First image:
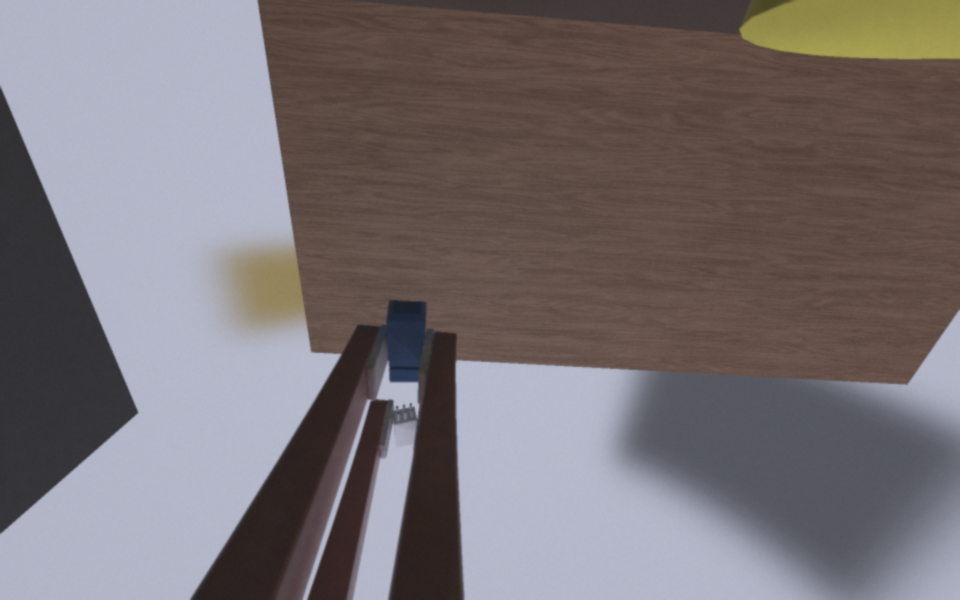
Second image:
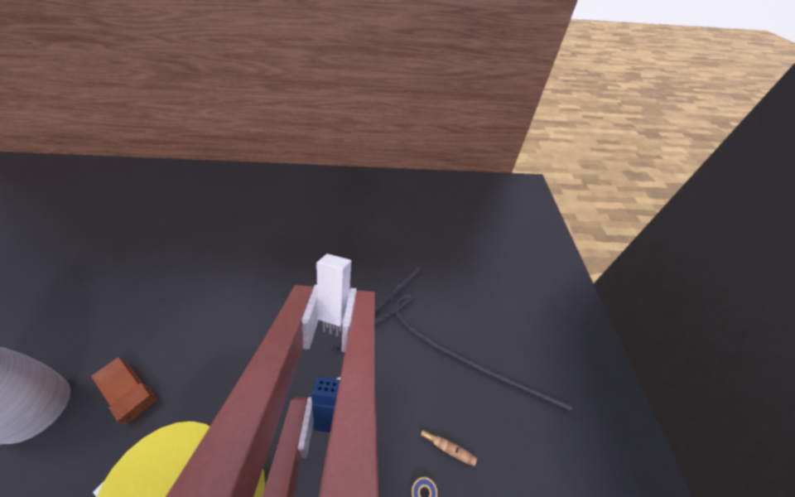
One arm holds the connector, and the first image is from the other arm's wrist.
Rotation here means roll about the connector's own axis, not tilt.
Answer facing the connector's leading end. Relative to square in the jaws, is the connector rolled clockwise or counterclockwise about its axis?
Counterclockwise
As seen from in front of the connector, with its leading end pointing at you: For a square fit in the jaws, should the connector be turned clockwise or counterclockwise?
Clockwise
